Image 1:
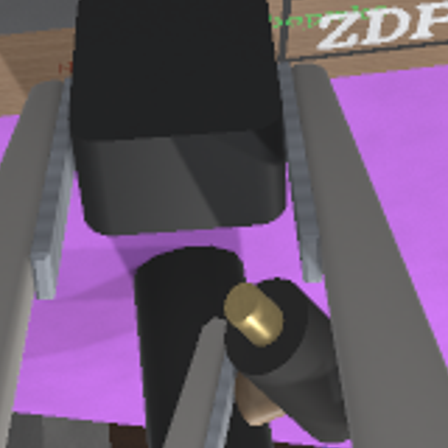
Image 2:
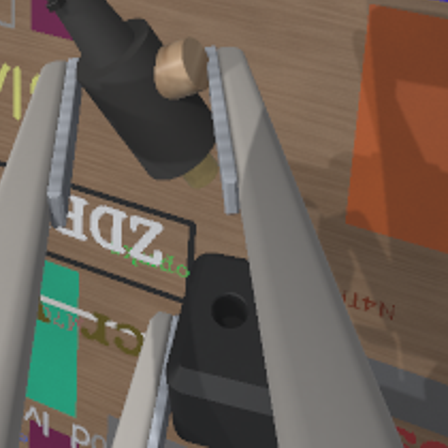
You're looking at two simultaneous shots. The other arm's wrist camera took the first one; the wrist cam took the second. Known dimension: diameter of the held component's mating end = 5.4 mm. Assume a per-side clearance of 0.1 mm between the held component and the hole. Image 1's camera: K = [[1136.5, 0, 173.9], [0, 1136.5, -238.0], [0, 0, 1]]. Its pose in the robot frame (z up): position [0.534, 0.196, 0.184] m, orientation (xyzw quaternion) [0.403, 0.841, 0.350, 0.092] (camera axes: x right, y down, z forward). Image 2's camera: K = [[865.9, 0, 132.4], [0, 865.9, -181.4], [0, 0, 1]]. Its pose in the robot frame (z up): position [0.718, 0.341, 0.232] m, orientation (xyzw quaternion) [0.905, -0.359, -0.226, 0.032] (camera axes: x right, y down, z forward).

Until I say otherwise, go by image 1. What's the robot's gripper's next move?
Tilt the held component's rear end 29.4° left and 2.3° to the near side, pivoting on its tip. Move the held component 3 mm left and 2 mm to the near side. Then slide it straight in.
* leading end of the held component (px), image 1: (241, 301)
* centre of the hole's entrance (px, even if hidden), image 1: (206, 150)
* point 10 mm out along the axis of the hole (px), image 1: (211, 211)
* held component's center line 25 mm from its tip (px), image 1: (337, 393)
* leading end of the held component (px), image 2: (203, 174)
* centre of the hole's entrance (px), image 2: (229, 310)
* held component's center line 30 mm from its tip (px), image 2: (92, 23)
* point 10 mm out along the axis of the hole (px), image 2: (226, 270)
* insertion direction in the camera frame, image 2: [0.11, 0.88, 0.46]
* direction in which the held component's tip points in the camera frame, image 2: [0.55, 0.81, 0.22]
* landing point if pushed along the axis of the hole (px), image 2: (215, 296)
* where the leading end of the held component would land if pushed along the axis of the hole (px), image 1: (228, 137)
